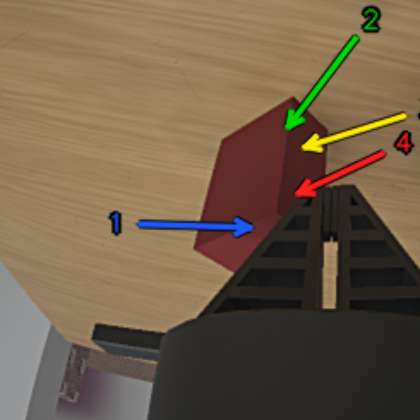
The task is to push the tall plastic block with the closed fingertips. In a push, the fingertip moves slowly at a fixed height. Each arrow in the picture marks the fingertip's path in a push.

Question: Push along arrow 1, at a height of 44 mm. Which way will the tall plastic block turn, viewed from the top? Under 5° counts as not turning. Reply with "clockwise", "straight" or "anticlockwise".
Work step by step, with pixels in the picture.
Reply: The push goes from (140, 224) to (249, 227).
In the picture, it goes mostly right.
The center of mass is at (264, 185). Projected to the push's height, it's at (261, 206).
The push's line passes below the center of mass.
Pushing right, below the center of mass, turns it counterclockwise.
Answer: anticlockwise
